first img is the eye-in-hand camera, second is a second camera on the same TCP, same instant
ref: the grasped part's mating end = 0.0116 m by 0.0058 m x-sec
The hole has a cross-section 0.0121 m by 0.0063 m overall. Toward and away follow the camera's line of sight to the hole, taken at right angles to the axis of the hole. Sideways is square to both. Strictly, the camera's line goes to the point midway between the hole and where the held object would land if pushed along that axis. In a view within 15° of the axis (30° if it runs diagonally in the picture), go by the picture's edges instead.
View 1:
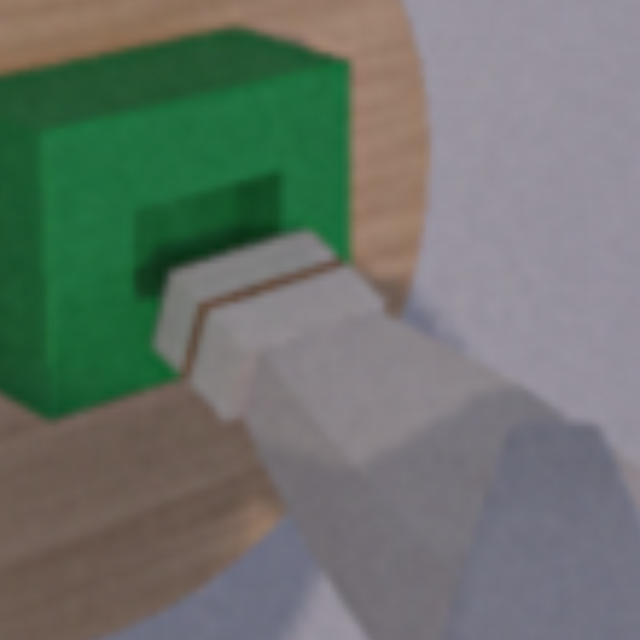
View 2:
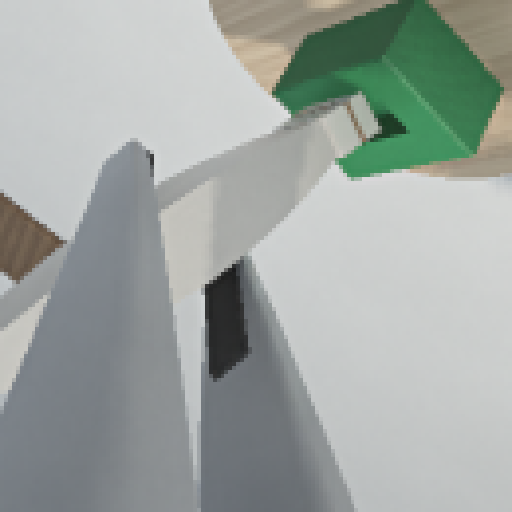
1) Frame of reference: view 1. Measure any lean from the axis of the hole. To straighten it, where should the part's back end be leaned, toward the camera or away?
It should be leaned toward the camera.
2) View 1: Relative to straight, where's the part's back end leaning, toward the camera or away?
It's leaning away from the camera.
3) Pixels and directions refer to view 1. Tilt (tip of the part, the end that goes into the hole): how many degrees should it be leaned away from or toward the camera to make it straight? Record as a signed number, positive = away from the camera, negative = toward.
12°
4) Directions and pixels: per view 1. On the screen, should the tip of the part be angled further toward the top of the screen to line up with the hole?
No
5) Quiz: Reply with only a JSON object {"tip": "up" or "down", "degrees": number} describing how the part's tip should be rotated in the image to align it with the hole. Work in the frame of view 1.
{"tip": "down", "degrees": 17}
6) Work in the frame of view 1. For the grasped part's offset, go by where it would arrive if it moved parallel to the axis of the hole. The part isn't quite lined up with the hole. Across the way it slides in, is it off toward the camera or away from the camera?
away
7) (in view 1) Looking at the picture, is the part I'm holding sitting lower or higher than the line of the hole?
lower
